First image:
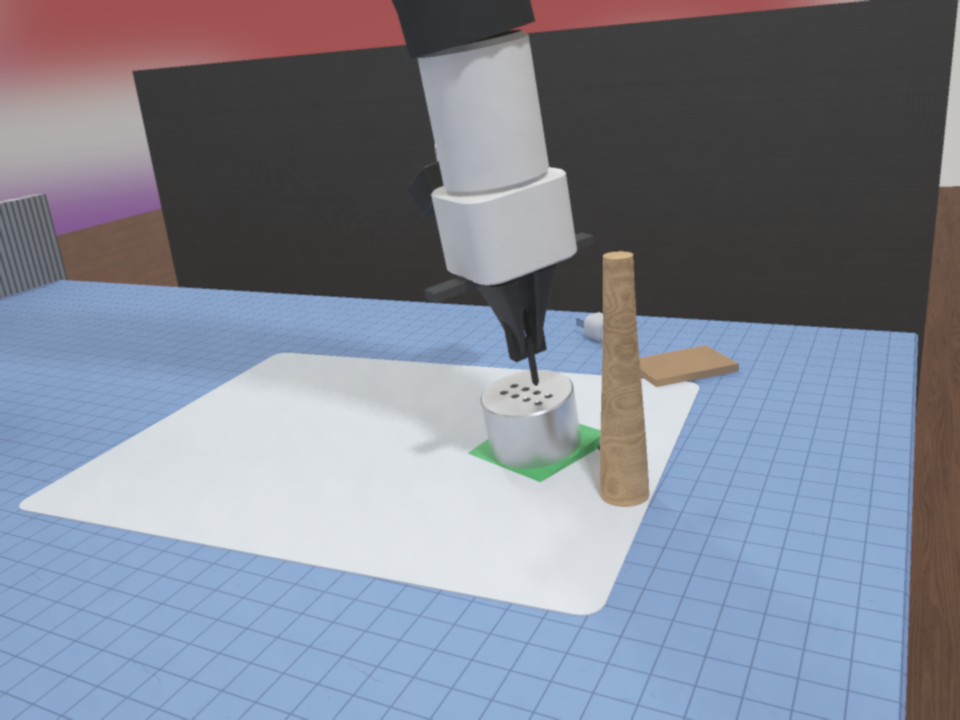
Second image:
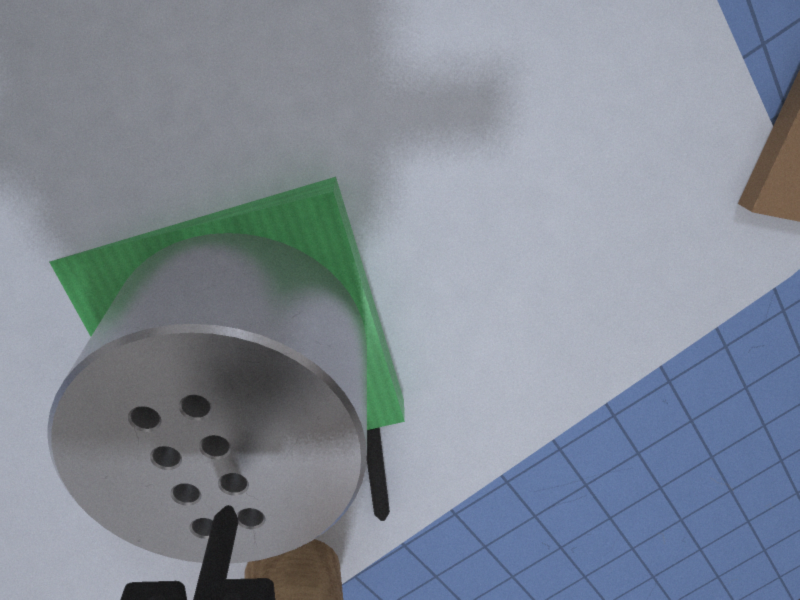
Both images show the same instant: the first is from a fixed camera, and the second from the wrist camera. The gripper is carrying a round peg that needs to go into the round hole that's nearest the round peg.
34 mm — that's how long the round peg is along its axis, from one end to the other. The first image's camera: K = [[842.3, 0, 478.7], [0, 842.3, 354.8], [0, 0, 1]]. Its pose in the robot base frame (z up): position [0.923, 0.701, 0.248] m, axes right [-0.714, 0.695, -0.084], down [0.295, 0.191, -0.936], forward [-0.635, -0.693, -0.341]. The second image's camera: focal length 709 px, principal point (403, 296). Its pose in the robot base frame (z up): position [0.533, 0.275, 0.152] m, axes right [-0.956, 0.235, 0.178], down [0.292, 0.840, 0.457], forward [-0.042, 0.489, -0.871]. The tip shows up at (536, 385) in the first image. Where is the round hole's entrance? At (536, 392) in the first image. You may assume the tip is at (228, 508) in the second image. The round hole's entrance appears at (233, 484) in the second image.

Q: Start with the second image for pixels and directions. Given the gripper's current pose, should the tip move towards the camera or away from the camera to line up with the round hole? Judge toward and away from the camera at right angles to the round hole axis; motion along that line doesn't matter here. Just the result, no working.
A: towards

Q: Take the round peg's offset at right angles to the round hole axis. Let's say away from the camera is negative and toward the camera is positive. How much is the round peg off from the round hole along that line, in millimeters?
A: -0.8 mm

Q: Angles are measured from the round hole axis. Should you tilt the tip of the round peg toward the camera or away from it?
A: away
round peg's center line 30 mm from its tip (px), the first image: (529, 343)
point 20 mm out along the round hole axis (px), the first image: (532, 364)
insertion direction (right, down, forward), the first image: [0.18, 0.89, 0.43]
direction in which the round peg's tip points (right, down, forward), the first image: [0.18, 0.87, 0.46]
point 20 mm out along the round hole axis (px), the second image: (214, 569)
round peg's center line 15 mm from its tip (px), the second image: (212, 576)
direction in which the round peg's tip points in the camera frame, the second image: [-0.03, -0.52, 0.85]
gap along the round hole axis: 5.4 mm
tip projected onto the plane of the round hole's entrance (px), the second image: (233, 487)
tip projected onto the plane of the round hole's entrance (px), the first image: (537, 393)

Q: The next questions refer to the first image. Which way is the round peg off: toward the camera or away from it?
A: Toward the camera, 0.8 mm.
